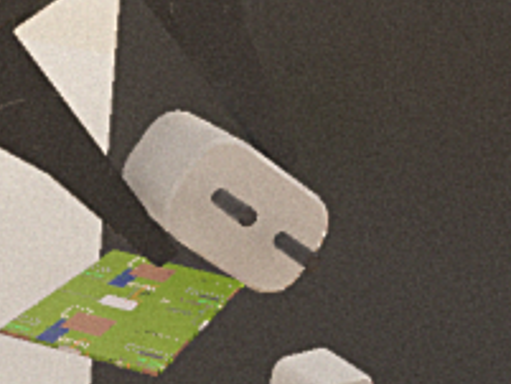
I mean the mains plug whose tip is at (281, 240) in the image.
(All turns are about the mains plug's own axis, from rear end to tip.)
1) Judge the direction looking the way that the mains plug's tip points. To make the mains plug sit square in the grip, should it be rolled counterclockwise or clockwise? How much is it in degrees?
counterclockwise, 19°

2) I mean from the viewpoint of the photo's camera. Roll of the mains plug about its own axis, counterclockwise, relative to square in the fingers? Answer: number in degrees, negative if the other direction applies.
+19

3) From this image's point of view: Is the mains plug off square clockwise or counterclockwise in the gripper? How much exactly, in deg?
counterclockwise, 19°

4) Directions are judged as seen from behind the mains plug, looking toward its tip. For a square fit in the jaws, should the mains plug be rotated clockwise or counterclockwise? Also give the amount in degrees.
counterclockwise, 19°
